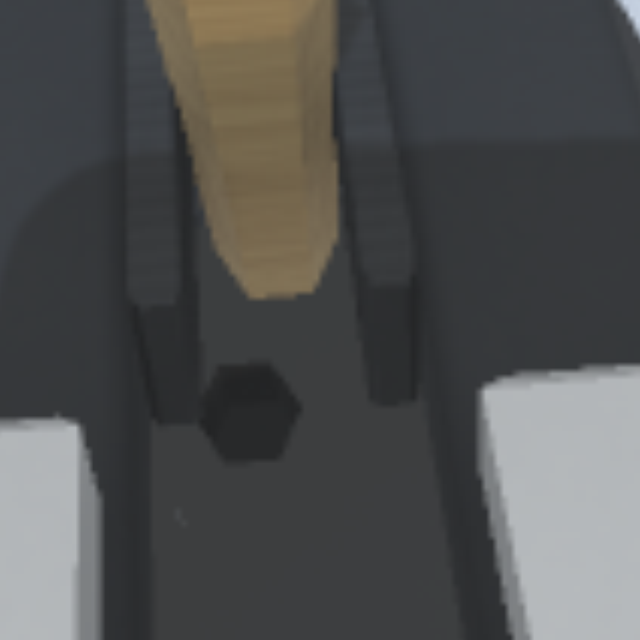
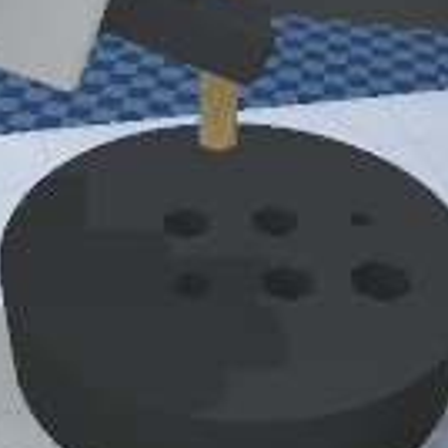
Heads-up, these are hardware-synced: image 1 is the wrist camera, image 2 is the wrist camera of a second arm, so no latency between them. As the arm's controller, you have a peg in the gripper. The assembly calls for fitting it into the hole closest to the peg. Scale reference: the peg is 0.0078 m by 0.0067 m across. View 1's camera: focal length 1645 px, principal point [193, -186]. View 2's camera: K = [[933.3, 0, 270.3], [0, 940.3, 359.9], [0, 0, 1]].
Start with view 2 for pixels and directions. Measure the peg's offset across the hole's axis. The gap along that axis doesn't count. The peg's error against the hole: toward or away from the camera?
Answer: Toward
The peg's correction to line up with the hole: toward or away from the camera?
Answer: Away
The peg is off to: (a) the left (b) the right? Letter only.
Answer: b
